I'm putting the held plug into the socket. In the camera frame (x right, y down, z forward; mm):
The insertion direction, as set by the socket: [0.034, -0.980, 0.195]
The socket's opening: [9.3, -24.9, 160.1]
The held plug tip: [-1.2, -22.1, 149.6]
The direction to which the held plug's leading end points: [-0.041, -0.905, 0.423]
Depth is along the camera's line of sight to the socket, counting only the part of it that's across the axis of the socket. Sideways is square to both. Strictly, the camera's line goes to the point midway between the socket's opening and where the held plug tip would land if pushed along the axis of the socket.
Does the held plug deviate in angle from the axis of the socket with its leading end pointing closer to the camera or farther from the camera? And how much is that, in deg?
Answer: Farther, 14 degrees
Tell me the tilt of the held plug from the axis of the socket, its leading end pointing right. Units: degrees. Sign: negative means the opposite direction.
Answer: -4
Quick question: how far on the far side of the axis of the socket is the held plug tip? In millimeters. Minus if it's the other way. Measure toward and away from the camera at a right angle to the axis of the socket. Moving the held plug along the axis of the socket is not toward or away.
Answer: -9.8
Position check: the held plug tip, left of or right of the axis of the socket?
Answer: Left
